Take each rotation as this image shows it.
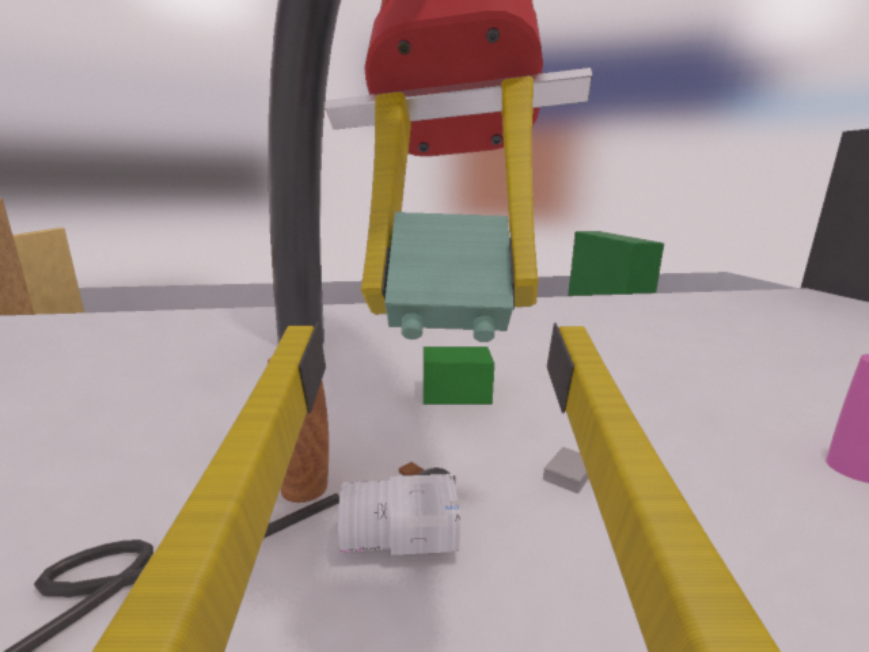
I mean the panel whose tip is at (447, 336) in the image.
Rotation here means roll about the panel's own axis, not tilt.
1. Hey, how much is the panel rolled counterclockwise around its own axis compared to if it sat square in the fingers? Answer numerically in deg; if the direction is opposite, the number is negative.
-9
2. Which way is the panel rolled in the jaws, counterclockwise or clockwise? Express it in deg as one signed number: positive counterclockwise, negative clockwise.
-9
